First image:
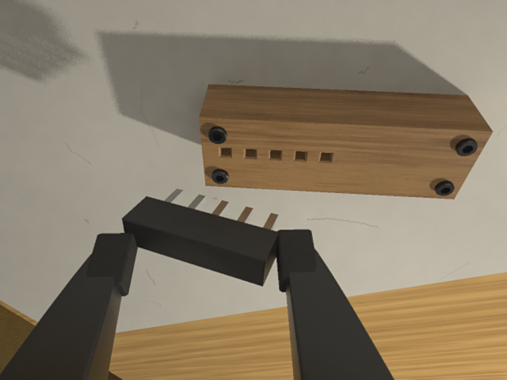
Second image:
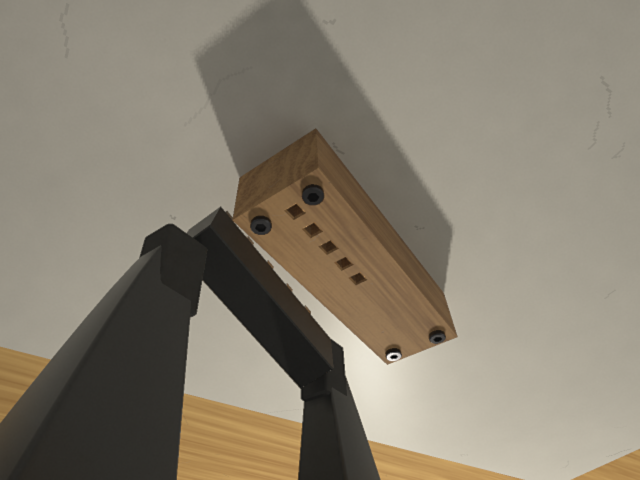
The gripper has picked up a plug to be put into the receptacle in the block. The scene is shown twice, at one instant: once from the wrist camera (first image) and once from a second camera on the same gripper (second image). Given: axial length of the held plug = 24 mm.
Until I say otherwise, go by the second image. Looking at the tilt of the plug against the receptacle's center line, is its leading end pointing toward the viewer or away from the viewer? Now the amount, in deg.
Away, 20°

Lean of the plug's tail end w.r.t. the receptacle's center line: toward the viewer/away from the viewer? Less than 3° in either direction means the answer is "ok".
Toward
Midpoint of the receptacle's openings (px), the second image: (328, 247)
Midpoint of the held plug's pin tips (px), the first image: (225, 204)
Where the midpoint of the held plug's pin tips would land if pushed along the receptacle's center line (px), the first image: (230, 175)

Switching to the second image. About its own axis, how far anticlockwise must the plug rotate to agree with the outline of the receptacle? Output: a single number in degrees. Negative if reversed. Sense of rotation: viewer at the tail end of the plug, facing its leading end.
0
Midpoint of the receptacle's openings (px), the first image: (275, 155)
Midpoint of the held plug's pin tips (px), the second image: (267, 265)
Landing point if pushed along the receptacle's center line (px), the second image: (269, 230)
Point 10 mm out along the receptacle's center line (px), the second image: (330, 272)
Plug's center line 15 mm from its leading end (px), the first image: (204, 232)

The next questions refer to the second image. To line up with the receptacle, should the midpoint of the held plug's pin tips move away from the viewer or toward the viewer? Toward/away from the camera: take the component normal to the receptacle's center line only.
Away
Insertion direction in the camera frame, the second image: [-0.03, -0.66, 0.75]
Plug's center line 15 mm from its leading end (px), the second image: (262, 293)

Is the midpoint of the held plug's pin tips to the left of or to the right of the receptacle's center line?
Left
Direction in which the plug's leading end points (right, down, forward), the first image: [0.35, -0.50, 0.79]
